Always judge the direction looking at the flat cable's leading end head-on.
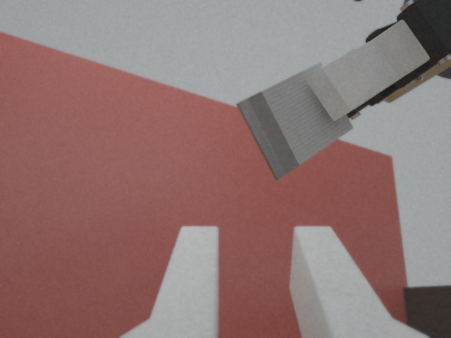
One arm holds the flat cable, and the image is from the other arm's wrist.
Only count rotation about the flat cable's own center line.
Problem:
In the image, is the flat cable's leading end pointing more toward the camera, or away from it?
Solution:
toward
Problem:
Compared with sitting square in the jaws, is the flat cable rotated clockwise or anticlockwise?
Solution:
clockwise
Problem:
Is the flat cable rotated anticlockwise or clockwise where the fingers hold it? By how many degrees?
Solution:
clockwise, 10°
